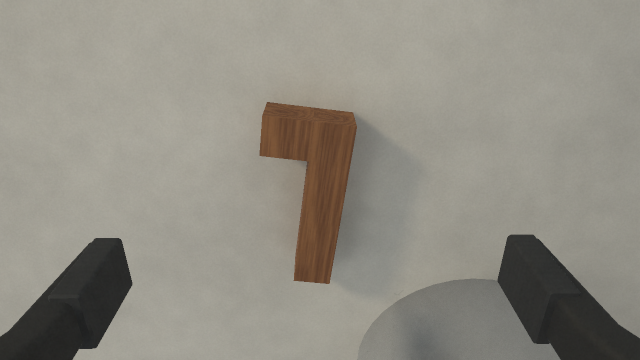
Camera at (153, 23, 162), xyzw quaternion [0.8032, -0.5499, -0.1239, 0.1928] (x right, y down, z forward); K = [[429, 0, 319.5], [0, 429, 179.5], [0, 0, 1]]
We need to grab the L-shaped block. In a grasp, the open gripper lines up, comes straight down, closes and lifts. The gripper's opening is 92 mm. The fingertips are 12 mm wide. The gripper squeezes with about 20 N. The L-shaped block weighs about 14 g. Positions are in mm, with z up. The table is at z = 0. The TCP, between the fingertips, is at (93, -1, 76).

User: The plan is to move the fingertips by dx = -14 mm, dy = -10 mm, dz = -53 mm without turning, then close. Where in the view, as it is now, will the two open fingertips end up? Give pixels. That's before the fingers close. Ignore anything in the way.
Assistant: (204, 210) and (449, 208)

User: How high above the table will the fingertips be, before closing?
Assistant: 23 mm

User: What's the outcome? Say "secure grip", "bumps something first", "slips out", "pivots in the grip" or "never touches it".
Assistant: never touches it
